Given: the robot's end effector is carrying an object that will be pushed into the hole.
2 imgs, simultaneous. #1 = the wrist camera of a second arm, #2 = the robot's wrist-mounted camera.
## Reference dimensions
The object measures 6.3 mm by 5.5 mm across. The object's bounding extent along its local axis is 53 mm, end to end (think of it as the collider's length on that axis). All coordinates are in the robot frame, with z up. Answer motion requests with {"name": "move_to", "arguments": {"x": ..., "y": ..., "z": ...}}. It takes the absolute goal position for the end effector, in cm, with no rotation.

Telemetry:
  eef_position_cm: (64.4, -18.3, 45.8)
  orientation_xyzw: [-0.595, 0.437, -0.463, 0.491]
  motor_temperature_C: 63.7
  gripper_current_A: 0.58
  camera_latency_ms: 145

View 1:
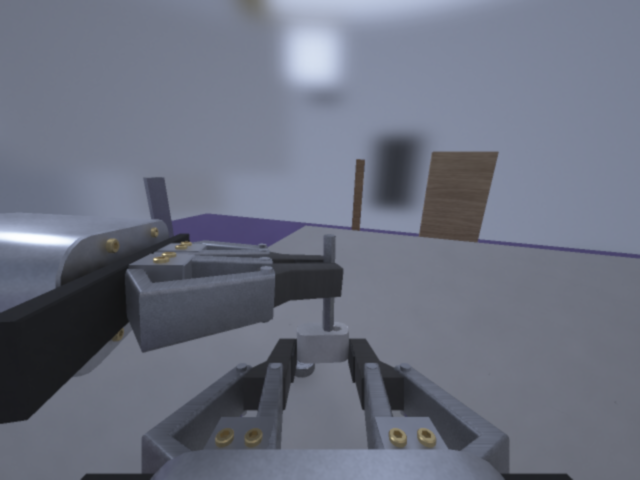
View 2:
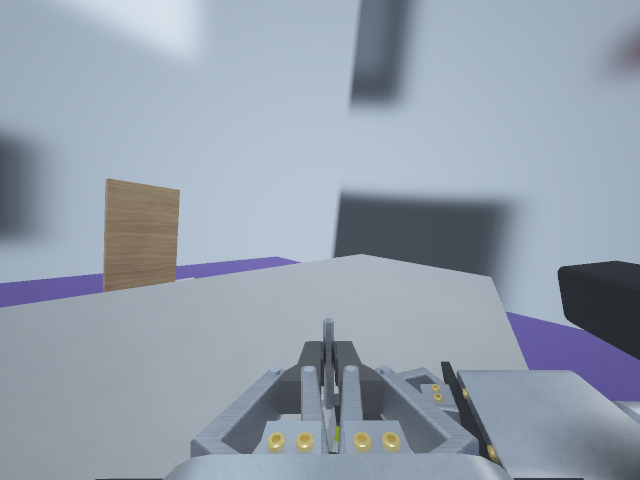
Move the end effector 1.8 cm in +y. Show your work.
Now at (64.4, -18.3, 45.8)
Move by (0.0, 1.8, 0.0)
x: 64.4 + 0.0 = 64.4
y: -18.3 + 1.8 = -16.5
z: 45.8 + 0.0 = 45.8
Answer: {"name": "move_to", "arguments": {"x": 64.4, "y": -16.5, "z": 45.8}}

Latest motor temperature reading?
63.7 C
